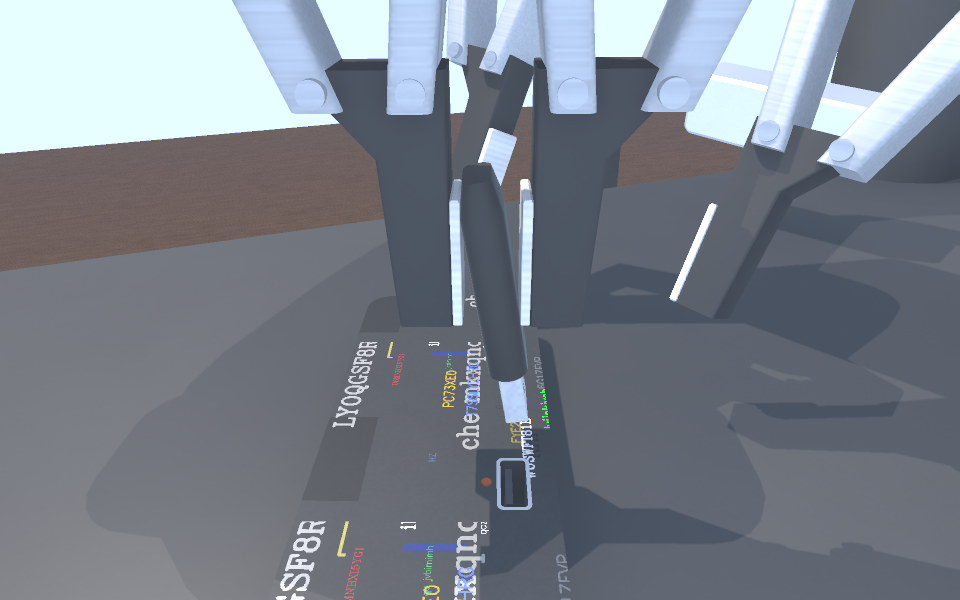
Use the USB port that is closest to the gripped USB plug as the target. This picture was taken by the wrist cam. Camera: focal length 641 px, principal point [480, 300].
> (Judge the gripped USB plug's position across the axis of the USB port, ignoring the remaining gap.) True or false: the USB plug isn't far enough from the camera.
False
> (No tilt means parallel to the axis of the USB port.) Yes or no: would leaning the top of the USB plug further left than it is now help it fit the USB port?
no
